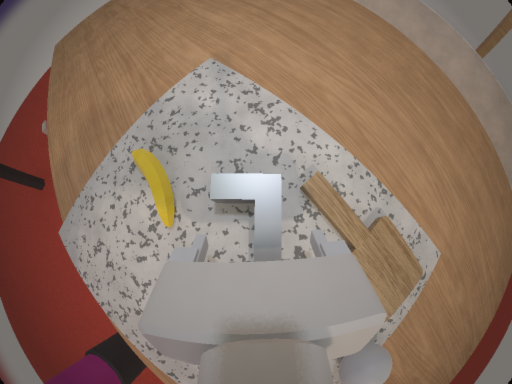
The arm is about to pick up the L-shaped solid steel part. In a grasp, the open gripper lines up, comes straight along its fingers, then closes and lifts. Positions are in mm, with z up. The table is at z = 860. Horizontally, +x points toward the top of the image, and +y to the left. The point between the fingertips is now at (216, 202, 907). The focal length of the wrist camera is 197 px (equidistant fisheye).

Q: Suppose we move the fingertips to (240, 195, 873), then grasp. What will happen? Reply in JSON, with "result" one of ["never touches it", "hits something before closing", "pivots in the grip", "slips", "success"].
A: {"result": "success"}
